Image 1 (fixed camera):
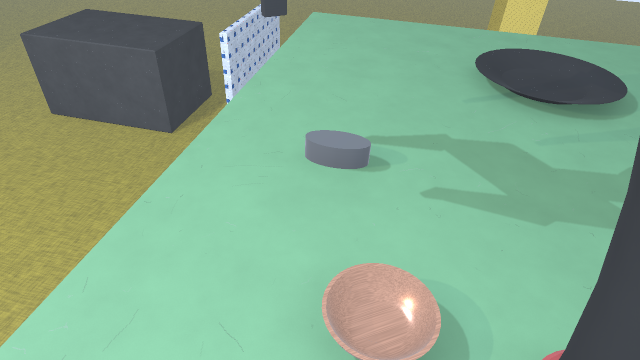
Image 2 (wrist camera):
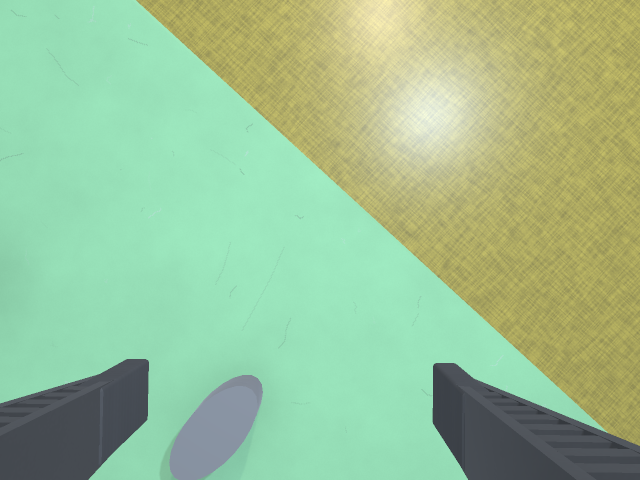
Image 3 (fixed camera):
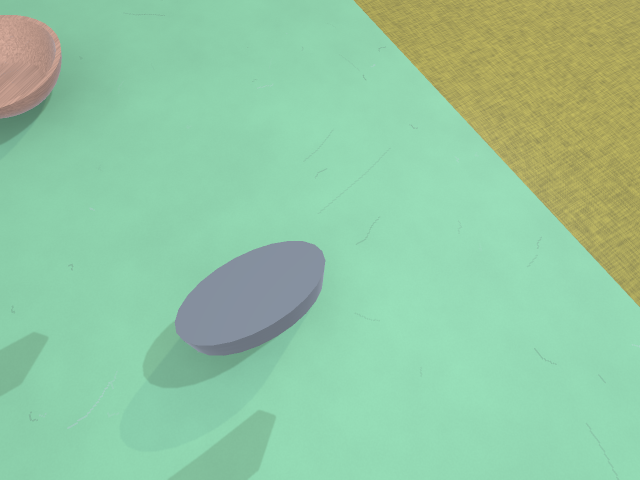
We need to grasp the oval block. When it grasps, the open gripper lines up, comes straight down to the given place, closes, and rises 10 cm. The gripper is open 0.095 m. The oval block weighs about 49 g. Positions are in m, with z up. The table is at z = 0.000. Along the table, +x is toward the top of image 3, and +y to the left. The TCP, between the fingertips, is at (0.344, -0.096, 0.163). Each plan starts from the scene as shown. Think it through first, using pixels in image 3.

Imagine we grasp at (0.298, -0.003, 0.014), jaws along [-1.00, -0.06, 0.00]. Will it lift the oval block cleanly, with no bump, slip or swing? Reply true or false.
Open fingertips: (223, 206) and (214, 398)
Their height above the table: 0.014 m
Way in: clear.
The fingers overlap it by 0.012 m from their tips.
Width at the pads: 0.036 m
Once gripped, the pads press on it about 10° from head-on.
Weight: about 49 g
Center of mass: (256, 298), 0.019 m horizontally from the middle of where it's gripped
The pads can hold that.
Answer: true

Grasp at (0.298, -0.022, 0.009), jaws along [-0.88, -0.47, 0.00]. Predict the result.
Open fingertips: (224, 219) and (305, 386)
Their height above the table: 0.009 m
Way in: clear.
The fingers overlap it by 0.017 m from their tips.
Width at the pads: 0.035 m
Once gripped, the pads press on it head-on.
Weight: about 49 g
Center of mass: (256, 298), 0.003 m horizontally from the middle of where it's gripped
The pads can hold that.
Answer: It's held firmly, and lifts cleanly.

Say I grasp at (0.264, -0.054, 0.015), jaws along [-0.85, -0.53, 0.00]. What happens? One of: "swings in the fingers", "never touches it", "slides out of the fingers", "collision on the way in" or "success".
Open fingertips: (276, 280) and (390, 470)
Their height above the table: 0.015 m
Way in: a finger hits the oval block at (291, 261).
Answer: collision on the way in

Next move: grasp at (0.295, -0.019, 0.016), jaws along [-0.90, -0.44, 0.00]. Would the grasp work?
Open fingertips: (217, 217) and (295, 394)
Their height above the table: 0.016 m
Way in: clear.
The fingers overlap it by 0.010 m from their tips.
Width at the pads: 0.036 m
Once gripped, the pads press on it head-on.
Weight: about 49 g
Center of mass: (256, 298), 0.002 m horizontally from the middle of where it's gripped
The pads can hold that.
Answer: Yes

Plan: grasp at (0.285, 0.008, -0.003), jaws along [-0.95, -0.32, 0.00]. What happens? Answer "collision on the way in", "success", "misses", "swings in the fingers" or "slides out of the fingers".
Open fingertips: (182, 246) and (222, 426)
Their height above the table: -0.003 m
Way in: a finger hits the table at (198, 238).
Answer: collision on the way in

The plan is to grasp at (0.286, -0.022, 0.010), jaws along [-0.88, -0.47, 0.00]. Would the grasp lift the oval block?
Open fingertips: (221, 240) and (304, 416)
Their height above the table: 0.010 m
Way in: clear.
The fingers overlap it by 0.016 m from their tips.
Width at the pads: 0.035 m
Once gripped, the pads press on it head-on.
Weight: about 49 g
Center of mass: (256, 298), 0.003 m horizontally from the middle of where it's gripped
The pads can hold that.
Answer: Yes
